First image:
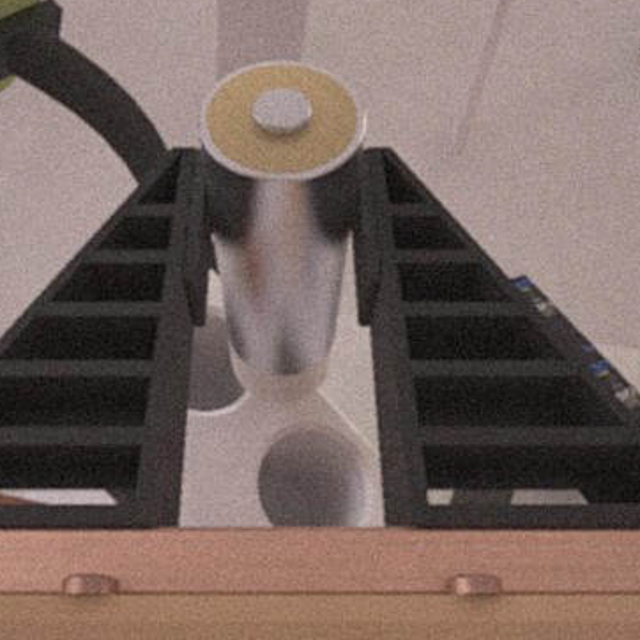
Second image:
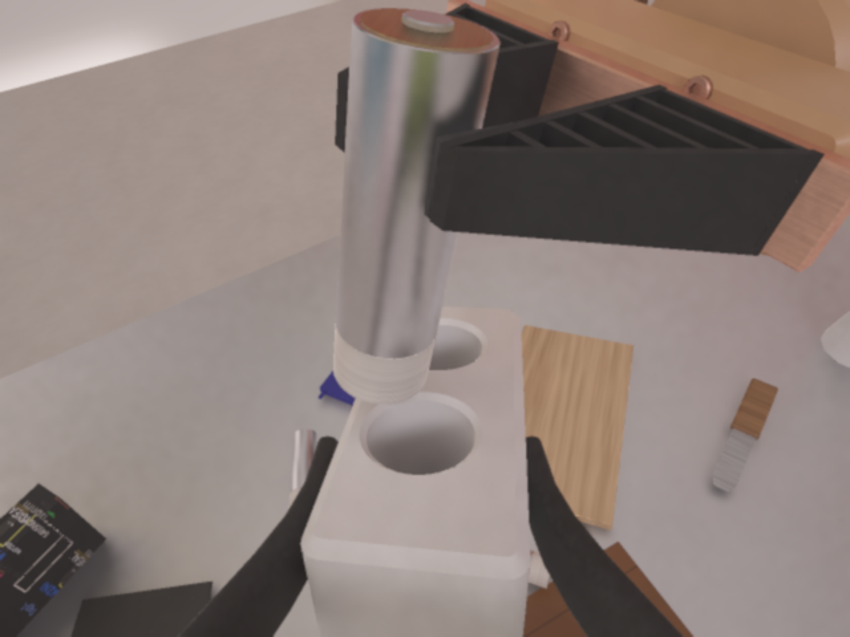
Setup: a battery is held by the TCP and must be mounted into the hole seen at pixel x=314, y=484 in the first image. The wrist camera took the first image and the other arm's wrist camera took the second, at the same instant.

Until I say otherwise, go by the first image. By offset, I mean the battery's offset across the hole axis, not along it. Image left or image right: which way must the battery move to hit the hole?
Image right
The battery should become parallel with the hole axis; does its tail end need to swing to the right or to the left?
Right
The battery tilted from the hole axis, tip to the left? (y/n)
No
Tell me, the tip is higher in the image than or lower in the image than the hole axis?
Higher
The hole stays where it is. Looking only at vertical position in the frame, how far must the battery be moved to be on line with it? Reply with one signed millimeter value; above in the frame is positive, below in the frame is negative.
-23.7 mm
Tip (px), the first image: [281, 355]
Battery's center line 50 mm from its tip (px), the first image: [281, 211]
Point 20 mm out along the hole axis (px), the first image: [348, 453]
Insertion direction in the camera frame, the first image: [-0.26, 0.58, 0.77]
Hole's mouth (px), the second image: [438, 342]
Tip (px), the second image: [380, 368]
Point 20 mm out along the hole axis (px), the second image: [437, 272]
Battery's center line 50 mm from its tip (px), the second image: [409, 159]
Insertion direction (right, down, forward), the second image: [0.03, 0.87, 0.48]
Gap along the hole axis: 7.0 mm
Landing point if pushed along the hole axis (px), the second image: [382, 393]
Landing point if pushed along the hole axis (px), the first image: [273, 369]
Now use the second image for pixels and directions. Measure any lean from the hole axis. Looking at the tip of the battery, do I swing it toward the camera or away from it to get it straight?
Toward
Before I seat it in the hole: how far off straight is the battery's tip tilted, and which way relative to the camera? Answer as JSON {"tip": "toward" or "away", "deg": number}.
{"tip": "away", "deg": 11.9}
